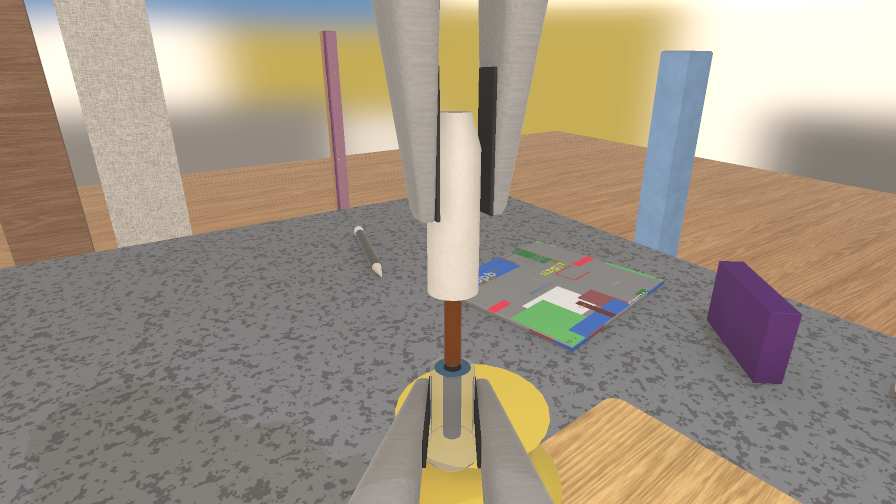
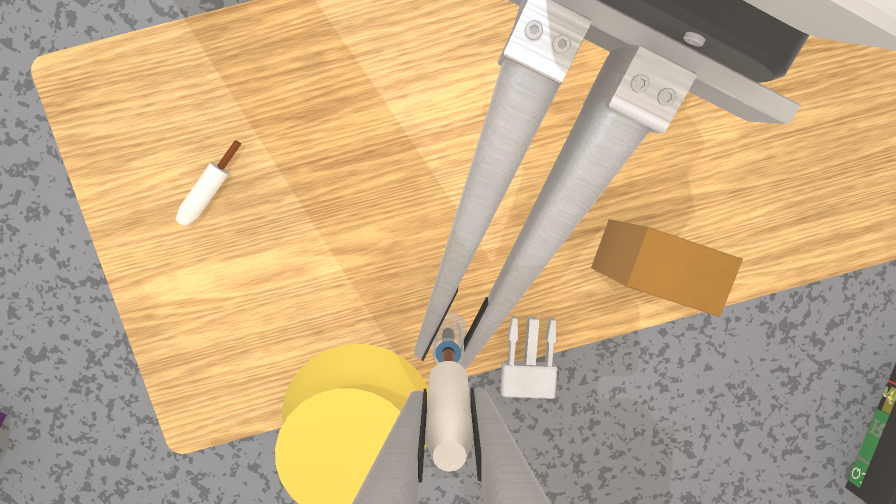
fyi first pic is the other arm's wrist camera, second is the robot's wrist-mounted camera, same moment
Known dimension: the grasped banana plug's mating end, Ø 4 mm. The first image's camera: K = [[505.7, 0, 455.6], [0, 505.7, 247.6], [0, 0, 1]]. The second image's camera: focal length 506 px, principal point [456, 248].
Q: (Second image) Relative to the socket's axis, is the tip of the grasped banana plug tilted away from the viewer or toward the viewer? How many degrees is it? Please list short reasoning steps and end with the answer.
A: If it were straight, the grasped banana plug would be seen about 23° from end-on
It's seen about 22° from end-on
Its tail end leans 23 - 22 = 1° toward the viewer, so its tip points away from the viewer
Final answer: Away, 1 degree
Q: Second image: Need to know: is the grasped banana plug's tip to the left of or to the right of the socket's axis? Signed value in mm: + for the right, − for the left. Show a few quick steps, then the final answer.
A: Tip at [448, 354], socket at [448, 353]
Gap along the axis ≈ 0.9 mm
Pushed straight in, it lands at [448, 353]
Its miss has a component of 0.1 px to the left
Scale that way ≈ 3.12 px/mm
Offset = 0.1 / 3.12 = 0.0 mm
Final answer: 0.0
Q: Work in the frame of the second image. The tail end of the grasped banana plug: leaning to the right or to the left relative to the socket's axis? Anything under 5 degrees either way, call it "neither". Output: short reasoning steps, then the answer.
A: Tip at [448, 354]
50 mm back along its center line: [449, 442]
If it were straight, that would be at [448, 442]
The difference has a component of 1.2 px to the right
At about 4.5 px/mm, that's 1.2 / 4.5 = 0.3 mm
Its tail end leans asin(0.3 / 50) = 0° that way
Final answer: neither
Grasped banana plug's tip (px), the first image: [452, 363]
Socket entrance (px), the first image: [452, 367]
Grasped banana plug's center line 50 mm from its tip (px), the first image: [453, 140]
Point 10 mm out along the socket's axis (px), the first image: [452, 327]
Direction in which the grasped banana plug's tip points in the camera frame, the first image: [-0.01, 0.95, 0.31]
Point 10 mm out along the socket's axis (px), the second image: [448, 366]
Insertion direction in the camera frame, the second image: [-0.02, -0.19, 0.98]
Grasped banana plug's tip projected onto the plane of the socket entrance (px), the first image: [452, 367]
